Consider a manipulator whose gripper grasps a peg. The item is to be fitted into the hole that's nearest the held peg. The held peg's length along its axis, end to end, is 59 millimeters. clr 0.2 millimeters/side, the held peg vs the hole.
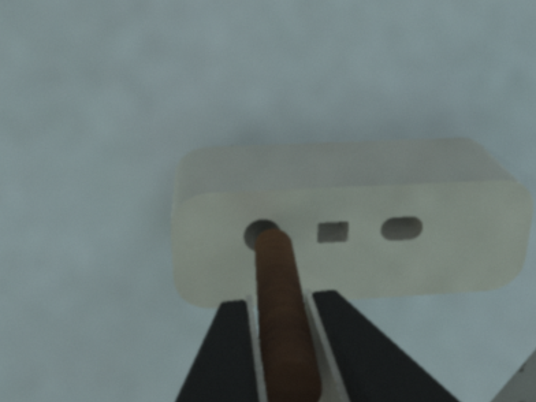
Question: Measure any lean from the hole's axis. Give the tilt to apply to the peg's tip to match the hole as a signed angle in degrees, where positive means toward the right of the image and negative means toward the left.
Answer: -2°
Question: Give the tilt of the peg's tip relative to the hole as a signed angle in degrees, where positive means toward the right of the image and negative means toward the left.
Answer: +2°
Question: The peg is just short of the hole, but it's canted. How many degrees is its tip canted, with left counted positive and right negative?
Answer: -2°
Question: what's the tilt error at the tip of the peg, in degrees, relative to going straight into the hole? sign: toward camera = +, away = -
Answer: -12°
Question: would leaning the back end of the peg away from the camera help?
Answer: yes
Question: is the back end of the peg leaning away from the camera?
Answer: no
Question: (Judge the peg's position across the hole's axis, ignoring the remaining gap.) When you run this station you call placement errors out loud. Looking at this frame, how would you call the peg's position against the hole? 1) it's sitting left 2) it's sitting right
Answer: 2
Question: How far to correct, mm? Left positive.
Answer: 2.1 mm
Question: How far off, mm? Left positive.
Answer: -2.1 mm
